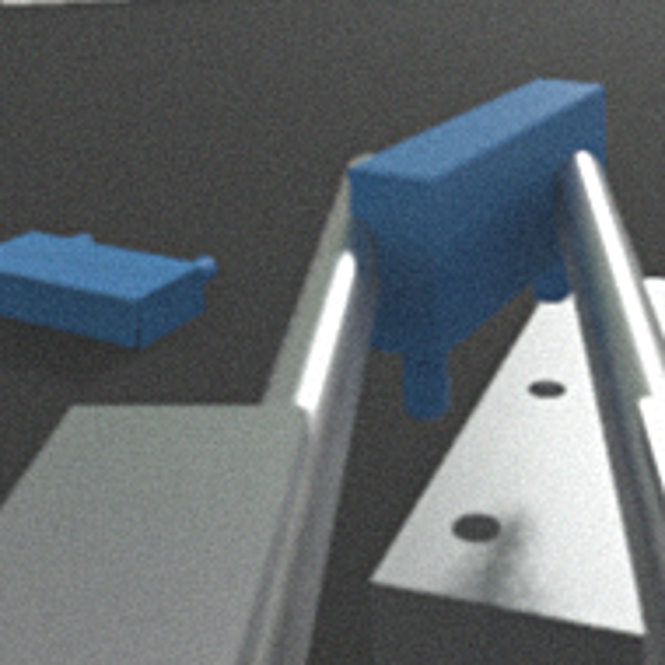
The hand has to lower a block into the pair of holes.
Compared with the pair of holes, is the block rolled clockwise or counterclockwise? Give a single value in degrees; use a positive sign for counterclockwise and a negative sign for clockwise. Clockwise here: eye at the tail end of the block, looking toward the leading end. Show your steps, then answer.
Across its leading end, its midline runs from (478,345) to (513,353)
Matched to the pair of holes, that would run from (477,347) to (515,352)
So it's rolled about 10° clockwise
=> -10
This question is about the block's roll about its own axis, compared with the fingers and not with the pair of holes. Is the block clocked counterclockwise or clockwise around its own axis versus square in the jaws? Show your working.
Across its leading end, its midline runs from (478,345) to (513,353)
Square in the fingers, that would run from (476,349) to (515,349)
So it's rolled about 28° clockwise
=> clockwise
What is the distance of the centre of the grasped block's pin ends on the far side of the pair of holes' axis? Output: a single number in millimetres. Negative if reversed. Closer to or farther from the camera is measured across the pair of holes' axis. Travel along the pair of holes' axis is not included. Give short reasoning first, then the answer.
Leading end at (496,349), pair of holes at (515,450)
Gap along the axis ≈ 16.4 mm
Pushed straight in, it lands at (496,464)
Its miss has a component of 14.1 px closer to the camera
Scale that way ≈ 4.04 px/mm
Offset = 14.1 / 4.04 = 3.5 mm
=> -3.5
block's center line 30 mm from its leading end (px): (494,125)
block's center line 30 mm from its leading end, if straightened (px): (494,125)
